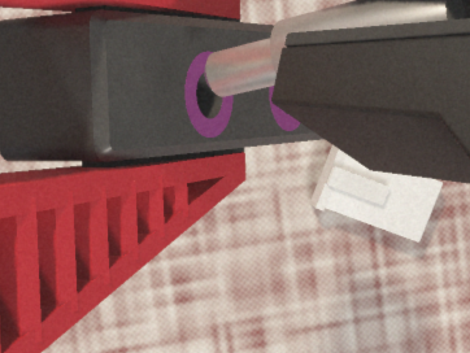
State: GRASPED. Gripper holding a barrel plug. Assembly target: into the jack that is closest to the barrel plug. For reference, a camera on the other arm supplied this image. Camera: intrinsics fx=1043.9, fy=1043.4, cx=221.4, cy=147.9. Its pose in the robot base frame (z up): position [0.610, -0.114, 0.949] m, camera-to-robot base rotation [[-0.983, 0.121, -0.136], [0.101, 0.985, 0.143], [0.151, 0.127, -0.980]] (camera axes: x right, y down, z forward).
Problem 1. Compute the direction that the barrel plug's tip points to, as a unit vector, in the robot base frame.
[0.74, 0.15, -0.65]
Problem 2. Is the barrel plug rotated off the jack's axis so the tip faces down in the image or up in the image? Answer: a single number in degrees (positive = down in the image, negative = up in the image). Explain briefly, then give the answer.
Tip at (213, 75)
30 mm back along its center line: (444, 20)
If it were straight, that would be at (450, 63)
The difference has a component of 42.8 px up in the image
At about 9.52 px/mm, that's 42.8 / 9.52 = 4.5 mm
Its tail end leans asin(4.5 / 30) = 9° that way, so its tip points down in the image
So: 9
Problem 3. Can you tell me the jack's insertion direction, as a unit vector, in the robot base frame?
[0.75, 0.00, -0.66]
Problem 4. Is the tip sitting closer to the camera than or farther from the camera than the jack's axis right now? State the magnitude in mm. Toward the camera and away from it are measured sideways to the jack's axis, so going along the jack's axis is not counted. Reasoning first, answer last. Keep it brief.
Tip at (213, 75), jack at (209, 94)
Gap along the axis ≈ 4.1 mm
Pushed straight in, it lands at (185, 77)
Its miss has a component of 22.8 px closer to the camera
Scale that way ≈ 4.48 px/mm
Offset = 22.8 / 4.48 = 5.1 mm
So: closer, 5.1 mm
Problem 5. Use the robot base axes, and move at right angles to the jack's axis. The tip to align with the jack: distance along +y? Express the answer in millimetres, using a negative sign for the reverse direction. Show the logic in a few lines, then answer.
Move down in the image ≈ 2.3 mm, along [0.06, 1.00, 0.07]
Move farther from the camera ≈ 5.1 mm, along [-0.66, 0.10, -0.75]
y: 2.3 × 1.0 + 5.1 × 0.1 = 2.8 mm
So: 2.8
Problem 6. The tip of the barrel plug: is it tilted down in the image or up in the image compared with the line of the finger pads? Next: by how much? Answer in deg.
down, 10°
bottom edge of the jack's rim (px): (210, 118)
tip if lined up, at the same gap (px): (236, 93)
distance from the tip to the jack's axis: 5.6 mm
